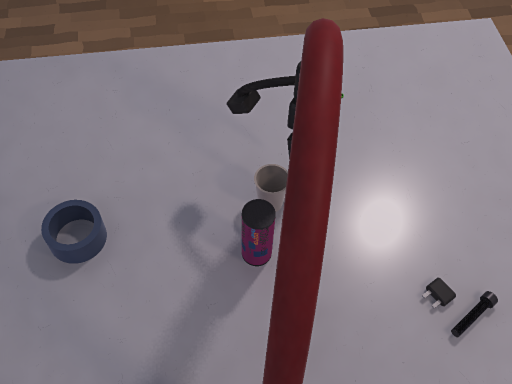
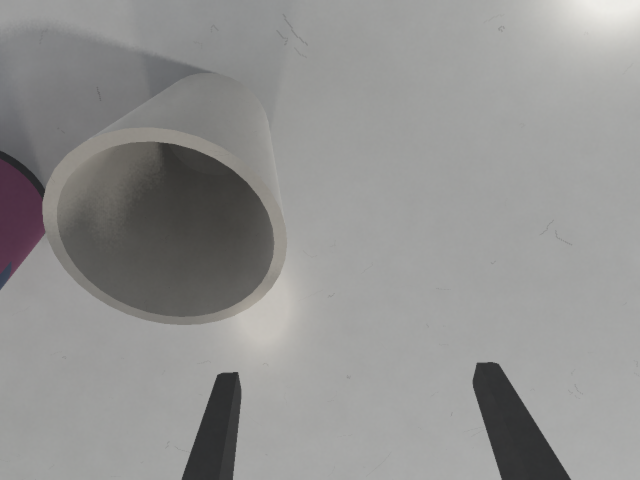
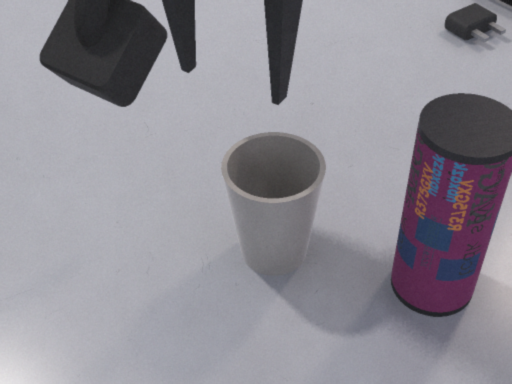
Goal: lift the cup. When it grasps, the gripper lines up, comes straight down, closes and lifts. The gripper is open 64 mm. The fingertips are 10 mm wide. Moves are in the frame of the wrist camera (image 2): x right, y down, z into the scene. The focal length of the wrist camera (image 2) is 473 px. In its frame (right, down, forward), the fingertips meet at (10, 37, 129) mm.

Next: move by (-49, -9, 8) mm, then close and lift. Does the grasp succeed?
No

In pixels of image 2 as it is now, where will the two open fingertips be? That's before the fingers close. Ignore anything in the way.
(75, 342) and (296, 333)

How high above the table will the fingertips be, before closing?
87 mm
